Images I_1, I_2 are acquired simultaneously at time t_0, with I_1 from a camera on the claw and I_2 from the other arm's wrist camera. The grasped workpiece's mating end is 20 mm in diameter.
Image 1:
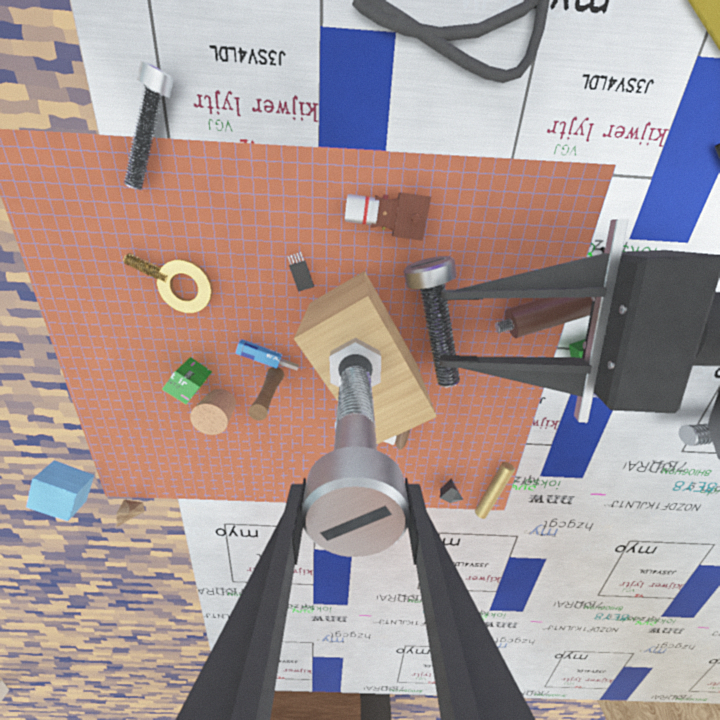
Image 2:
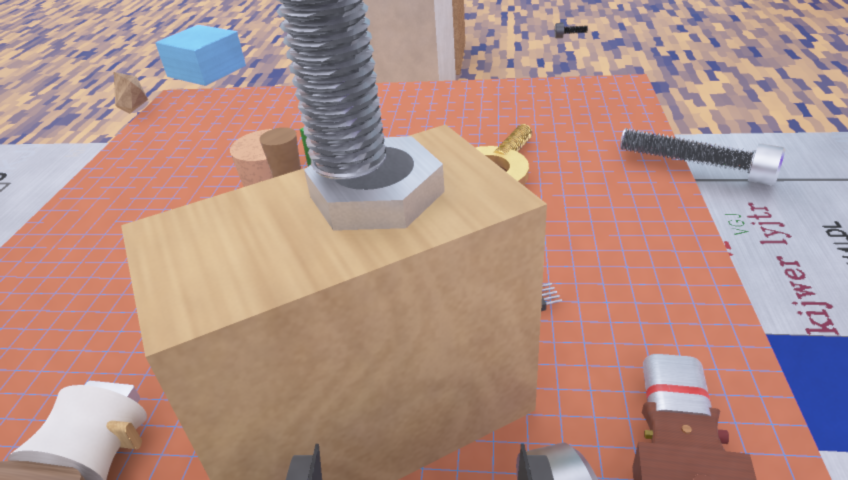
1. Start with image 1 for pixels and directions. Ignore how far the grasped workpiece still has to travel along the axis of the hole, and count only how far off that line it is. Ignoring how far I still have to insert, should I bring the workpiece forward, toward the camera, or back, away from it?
I should bring it forward.
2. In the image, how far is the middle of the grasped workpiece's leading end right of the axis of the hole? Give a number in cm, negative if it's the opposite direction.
0.00
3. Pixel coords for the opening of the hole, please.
[355, 369]
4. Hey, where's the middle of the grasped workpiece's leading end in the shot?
[355, 379]
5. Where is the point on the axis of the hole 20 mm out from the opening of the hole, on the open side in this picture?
[355, 385]
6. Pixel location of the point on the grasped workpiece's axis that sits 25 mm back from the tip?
[355, 400]
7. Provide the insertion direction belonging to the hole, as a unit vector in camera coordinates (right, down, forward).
[0.00, -0.42, 0.91]
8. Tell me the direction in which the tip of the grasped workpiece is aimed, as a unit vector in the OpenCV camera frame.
[0.00, -0.42, 0.91]
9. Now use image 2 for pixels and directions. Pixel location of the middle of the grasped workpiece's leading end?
[349, 160]
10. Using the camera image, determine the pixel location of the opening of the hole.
[372, 166]
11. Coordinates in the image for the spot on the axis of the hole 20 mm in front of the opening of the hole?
[361, 94]
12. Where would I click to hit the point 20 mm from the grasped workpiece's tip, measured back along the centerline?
[336, 87]
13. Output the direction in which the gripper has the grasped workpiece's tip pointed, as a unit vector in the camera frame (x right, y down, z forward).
[0.08, 0.79, 0.61]
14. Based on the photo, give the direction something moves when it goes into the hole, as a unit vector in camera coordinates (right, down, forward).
[0.08, 0.79, 0.61]
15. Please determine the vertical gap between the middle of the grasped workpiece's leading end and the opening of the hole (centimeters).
0.21
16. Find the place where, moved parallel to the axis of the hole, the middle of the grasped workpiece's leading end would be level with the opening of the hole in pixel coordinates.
[350, 167]
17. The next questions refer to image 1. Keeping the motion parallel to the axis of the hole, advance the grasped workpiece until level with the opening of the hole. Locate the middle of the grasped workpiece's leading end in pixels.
[355, 378]
